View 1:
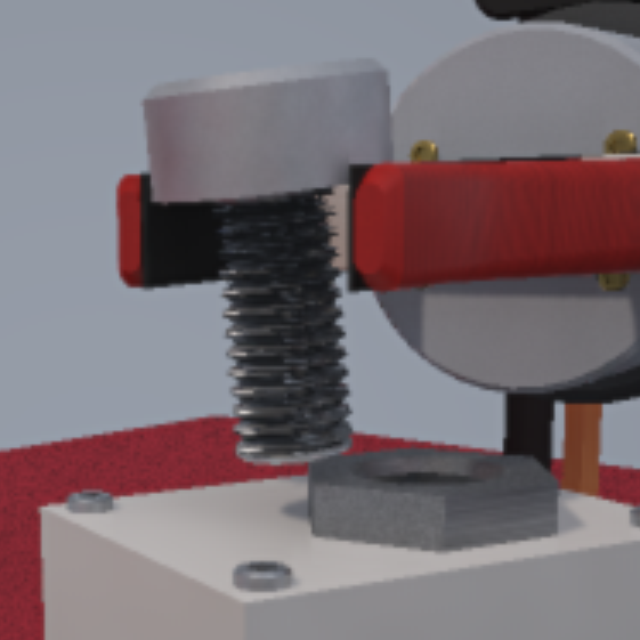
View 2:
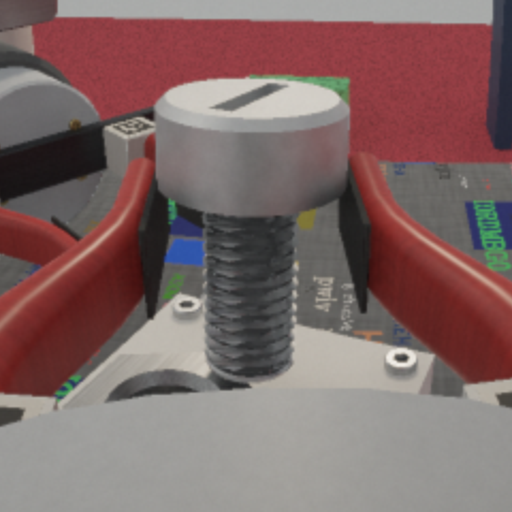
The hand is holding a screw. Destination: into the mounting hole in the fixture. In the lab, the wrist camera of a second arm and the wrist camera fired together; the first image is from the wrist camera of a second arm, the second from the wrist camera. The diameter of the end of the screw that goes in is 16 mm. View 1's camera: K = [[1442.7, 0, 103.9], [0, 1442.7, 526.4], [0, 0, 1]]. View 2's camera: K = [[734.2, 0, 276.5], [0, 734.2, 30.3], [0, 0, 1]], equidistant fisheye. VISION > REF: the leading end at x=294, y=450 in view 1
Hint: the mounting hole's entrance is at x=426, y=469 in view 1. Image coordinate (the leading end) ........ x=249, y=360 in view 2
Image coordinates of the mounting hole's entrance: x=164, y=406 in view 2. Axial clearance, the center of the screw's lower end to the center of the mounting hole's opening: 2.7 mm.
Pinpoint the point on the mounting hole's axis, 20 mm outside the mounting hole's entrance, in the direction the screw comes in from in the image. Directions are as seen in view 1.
x=430, y=316
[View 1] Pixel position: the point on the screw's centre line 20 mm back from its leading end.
x=281, y=300
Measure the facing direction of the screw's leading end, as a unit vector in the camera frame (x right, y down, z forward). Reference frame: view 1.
[0.12, 0.96, 0.26]
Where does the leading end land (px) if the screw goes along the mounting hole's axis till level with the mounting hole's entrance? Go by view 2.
x=249, y=371
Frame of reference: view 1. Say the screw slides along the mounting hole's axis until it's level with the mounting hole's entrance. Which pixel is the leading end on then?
x=294, y=471
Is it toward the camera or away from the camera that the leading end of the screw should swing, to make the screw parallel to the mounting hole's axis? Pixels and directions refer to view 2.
Away
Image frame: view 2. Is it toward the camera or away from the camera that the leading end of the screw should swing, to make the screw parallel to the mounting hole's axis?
Away
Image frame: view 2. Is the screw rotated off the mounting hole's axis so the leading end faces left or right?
Left
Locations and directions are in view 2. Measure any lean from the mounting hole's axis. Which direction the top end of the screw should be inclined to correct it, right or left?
It should be inclined to the left.
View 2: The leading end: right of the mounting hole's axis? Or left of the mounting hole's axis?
Right
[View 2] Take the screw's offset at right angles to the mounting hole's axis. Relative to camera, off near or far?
Far
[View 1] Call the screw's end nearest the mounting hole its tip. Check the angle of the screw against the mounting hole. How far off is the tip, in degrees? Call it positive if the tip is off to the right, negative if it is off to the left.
+5°
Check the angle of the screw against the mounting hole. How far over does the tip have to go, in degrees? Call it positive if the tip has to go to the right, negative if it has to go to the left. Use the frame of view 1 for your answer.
-5°
